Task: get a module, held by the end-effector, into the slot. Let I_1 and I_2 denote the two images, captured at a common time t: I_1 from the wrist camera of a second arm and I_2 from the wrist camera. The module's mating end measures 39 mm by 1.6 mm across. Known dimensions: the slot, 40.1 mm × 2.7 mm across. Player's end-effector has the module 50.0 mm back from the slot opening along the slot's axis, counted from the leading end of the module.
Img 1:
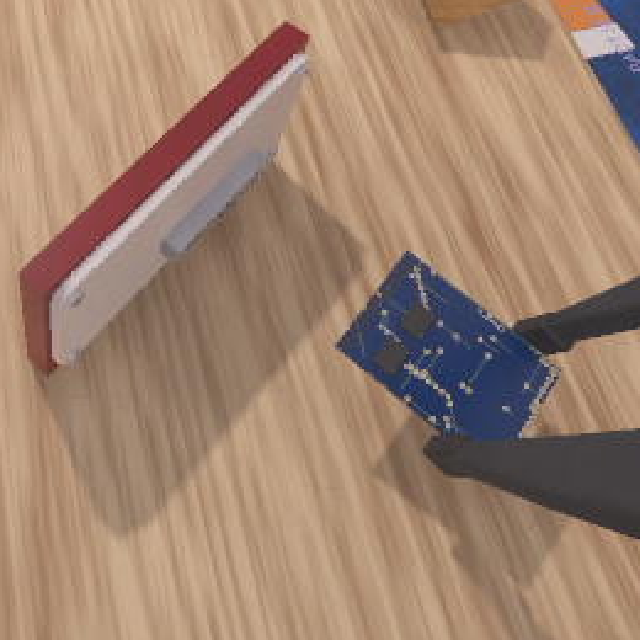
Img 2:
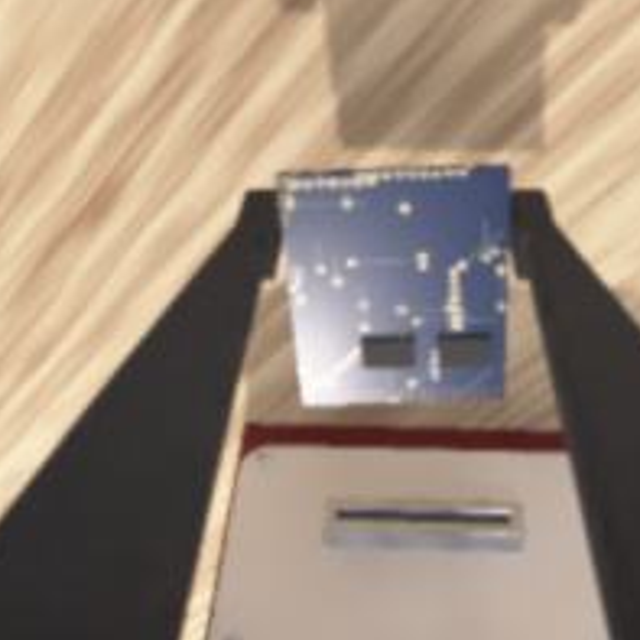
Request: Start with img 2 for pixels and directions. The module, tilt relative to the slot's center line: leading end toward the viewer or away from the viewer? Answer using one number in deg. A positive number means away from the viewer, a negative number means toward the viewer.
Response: -6.9

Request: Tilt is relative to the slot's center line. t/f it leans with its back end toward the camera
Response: false

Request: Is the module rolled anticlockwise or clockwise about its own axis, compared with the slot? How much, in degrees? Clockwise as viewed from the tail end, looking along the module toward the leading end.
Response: Anticlockwise, 2.1°

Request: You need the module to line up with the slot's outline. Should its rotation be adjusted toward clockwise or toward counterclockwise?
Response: It should be adjusted toward clockwise.

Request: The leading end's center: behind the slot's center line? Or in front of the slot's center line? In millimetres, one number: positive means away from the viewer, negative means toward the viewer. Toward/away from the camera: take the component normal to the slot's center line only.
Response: -6.2

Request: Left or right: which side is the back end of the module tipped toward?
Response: Left

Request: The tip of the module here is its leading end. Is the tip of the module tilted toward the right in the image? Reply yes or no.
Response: yes

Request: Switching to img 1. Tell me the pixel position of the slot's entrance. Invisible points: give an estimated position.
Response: (224, 211)

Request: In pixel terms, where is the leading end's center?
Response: (371, 297)

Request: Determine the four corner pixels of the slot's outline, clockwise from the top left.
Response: (262, 170), (261, 174), (184, 254), (185, 251)

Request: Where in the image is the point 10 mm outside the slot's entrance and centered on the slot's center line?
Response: (249, 231)

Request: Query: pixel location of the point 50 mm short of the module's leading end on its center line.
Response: (522, 416)

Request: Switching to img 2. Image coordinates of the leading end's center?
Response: (404, 399)

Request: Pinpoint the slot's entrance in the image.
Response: (422, 515)

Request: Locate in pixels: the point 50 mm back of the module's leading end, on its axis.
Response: (393, 182)

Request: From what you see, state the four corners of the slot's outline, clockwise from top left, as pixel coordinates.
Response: (337, 507), (509, 512), (509, 522), (336, 518)

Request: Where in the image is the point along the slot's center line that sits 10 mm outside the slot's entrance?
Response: (423, 490)

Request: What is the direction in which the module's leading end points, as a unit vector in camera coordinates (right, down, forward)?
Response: [0.04, 0.83, 0.56]

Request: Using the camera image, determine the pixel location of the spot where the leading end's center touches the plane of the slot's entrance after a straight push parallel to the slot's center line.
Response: (404, 539)

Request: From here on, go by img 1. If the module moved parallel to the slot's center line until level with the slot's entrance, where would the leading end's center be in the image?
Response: (235, 194)
